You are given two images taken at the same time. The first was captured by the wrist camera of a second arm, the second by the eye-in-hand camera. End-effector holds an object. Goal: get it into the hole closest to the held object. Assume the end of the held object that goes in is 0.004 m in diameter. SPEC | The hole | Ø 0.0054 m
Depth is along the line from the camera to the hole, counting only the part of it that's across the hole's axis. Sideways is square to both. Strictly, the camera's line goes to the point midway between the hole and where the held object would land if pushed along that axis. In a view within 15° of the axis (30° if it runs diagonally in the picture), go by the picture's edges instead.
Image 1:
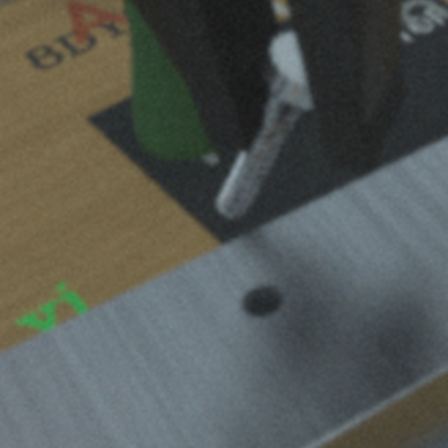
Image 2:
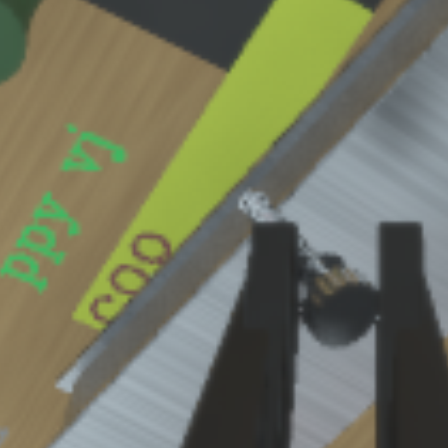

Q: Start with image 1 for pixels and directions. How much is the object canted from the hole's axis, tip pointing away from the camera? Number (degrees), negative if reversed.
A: 13
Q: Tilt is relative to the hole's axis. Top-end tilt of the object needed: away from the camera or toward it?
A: The top end needs tilting 13° away from the camera.
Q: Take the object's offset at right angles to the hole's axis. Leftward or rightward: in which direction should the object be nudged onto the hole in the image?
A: Rightward
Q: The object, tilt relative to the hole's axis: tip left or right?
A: left
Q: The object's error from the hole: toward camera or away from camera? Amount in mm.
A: Away from camera, 17 mm.
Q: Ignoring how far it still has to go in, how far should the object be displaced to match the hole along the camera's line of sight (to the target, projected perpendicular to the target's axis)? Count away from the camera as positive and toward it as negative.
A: -17 mm
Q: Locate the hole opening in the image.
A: [262, 301]
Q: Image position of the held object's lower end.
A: [230, 207]
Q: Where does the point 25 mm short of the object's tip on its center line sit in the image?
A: [294, 87]
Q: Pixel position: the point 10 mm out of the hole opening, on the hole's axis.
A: [248, 248]
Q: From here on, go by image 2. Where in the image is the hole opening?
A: [328, 266]
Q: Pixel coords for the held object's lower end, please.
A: [252, 199]
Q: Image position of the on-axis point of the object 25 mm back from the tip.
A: [329, 293]
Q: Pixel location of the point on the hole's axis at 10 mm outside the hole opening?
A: [325, 314]
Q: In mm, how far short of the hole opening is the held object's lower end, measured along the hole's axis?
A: 1 mm
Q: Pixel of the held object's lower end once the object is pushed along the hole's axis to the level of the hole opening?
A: [253, 193]
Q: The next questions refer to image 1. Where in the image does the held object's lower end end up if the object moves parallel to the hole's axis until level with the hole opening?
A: [232, 214]
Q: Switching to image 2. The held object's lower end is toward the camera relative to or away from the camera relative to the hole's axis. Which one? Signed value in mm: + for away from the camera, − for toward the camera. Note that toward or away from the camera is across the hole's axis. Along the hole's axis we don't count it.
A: -12
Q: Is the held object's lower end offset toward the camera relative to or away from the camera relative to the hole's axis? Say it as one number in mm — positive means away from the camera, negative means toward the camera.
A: -12
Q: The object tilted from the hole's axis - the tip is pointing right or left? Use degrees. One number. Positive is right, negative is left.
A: -28
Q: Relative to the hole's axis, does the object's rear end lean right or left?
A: right
